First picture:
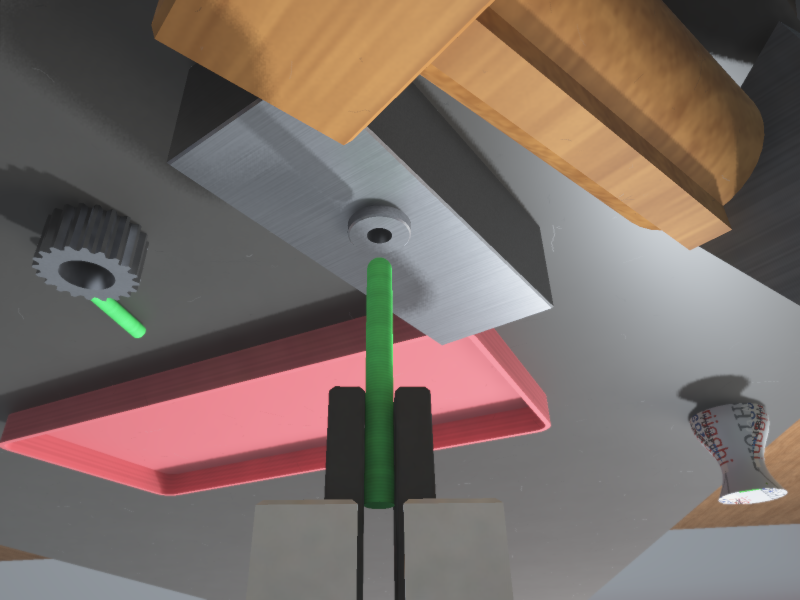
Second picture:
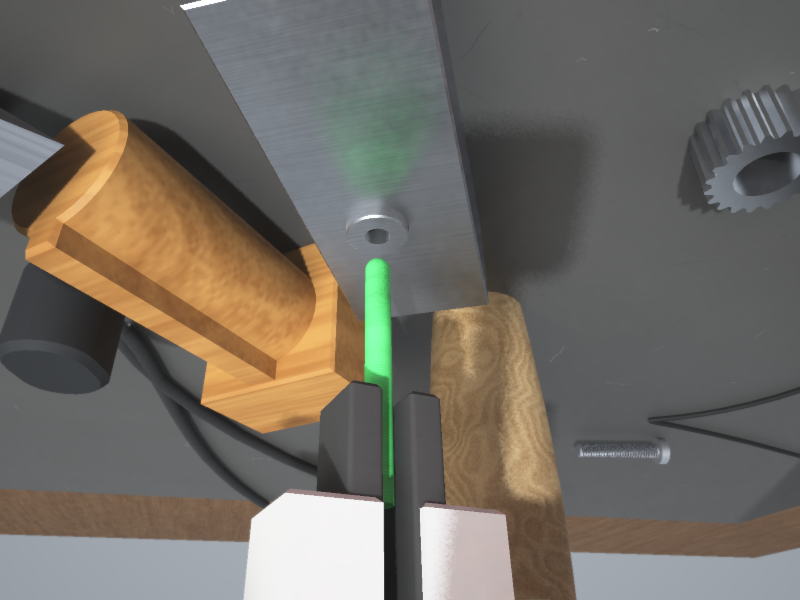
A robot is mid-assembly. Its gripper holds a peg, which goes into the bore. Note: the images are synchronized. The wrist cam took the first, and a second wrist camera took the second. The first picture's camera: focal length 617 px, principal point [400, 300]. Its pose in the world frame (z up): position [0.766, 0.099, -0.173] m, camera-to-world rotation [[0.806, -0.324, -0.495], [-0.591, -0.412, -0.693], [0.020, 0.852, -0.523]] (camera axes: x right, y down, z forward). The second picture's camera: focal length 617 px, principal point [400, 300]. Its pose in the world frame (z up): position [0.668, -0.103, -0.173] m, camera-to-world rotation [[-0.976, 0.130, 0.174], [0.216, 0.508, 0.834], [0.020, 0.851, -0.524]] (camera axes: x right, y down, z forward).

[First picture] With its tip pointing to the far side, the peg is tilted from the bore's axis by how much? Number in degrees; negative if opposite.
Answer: 0
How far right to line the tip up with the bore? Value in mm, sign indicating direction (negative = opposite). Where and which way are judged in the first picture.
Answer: 0.0
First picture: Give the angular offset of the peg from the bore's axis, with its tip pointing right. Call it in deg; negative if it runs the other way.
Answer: 0
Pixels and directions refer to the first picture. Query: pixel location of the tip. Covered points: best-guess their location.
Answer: [379, 259]
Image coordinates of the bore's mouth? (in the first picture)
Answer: [379, 235]
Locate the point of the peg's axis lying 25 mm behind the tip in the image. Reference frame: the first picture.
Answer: [379, 359]
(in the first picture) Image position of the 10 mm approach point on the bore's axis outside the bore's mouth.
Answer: [379, 271]
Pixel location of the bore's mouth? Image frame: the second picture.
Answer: [377, 236]
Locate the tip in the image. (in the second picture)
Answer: [377, 260]
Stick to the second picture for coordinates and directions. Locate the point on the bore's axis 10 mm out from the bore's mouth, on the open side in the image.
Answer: [377, 272]
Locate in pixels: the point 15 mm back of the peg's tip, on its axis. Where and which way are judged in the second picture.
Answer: [378, 317]
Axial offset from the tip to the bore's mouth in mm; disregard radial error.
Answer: 6.8 mm
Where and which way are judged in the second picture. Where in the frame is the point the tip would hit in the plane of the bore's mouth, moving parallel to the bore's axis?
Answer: [377, 236]
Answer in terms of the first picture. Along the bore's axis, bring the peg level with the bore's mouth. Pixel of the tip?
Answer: [379, 235]
